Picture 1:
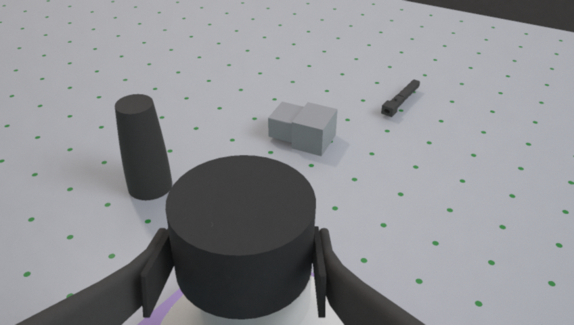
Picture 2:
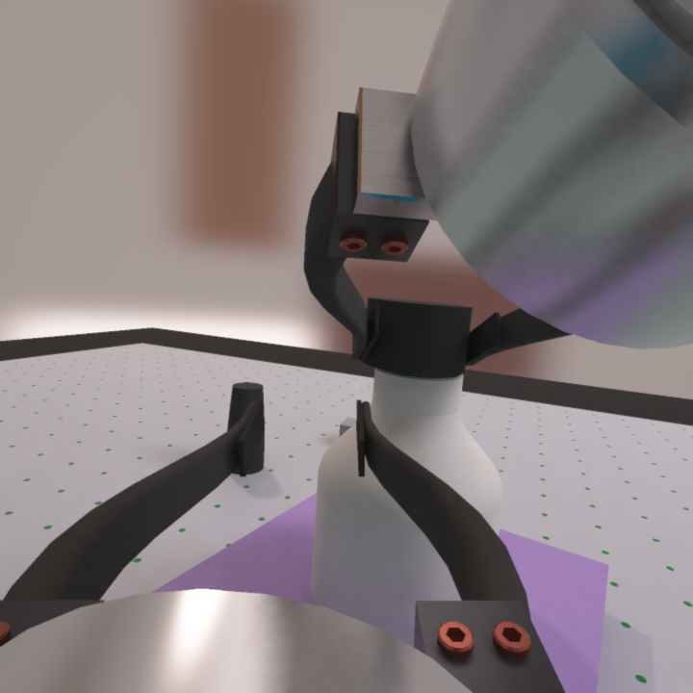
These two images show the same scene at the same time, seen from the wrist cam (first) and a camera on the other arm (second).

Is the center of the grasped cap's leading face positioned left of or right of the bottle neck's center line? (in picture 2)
Left
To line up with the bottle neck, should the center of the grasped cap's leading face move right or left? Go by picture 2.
Right
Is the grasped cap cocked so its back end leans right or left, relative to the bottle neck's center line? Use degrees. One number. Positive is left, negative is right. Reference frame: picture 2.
-1
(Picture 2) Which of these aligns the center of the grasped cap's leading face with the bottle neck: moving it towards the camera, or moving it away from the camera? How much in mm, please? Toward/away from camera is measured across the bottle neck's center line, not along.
1.0 mm away
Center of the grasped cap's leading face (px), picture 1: [244, 263]
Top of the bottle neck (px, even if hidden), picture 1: [253, 265]
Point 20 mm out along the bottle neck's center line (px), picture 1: [251, 221]
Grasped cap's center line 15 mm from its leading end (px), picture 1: [242, 230]
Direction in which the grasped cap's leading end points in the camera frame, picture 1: [-0.02, 0.79, 0.61]
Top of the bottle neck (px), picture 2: [418, 369]
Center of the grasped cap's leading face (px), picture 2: [412, 365]
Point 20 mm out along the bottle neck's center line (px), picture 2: [423, 323]
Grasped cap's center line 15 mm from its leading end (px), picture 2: [416, 331]
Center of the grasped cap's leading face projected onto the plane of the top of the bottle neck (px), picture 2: [412, 368]
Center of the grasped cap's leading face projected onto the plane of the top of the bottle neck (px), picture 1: [244, 266]
